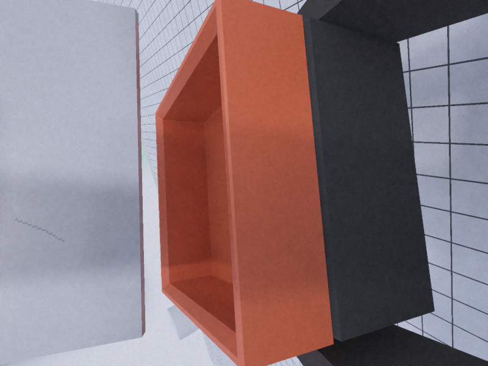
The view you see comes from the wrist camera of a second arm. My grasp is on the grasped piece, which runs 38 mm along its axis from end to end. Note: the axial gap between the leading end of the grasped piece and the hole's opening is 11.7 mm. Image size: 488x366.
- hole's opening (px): [180, 189]
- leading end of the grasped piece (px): [136, 183]
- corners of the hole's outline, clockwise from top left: [212, 22], [231, 340], [163, 283], [157, 118]
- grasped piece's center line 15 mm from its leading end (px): [58, 184]
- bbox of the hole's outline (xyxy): [157, 22, 231, 340]
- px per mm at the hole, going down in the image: 3.9
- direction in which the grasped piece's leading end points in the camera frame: [0.93, -0.01, 0.37]
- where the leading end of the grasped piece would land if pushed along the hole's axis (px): [188, 182]
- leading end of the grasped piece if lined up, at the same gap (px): [133, 190]
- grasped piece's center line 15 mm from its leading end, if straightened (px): [57, 184]

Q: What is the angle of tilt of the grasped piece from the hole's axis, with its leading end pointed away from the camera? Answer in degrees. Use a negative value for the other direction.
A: -5

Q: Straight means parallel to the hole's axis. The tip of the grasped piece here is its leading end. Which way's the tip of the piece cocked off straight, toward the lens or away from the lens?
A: Toward

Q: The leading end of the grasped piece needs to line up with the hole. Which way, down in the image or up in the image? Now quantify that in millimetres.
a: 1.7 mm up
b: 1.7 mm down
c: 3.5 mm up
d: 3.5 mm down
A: b

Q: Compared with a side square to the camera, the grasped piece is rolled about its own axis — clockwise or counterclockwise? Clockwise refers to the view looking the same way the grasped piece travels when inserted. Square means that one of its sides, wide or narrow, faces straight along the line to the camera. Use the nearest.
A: counterclockwise

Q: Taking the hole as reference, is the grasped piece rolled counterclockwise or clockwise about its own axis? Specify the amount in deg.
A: 0°

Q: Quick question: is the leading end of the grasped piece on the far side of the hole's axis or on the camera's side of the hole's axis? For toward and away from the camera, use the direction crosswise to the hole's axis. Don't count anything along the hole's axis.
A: camera's side

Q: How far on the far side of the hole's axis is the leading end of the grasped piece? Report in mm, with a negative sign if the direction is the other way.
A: -6.9
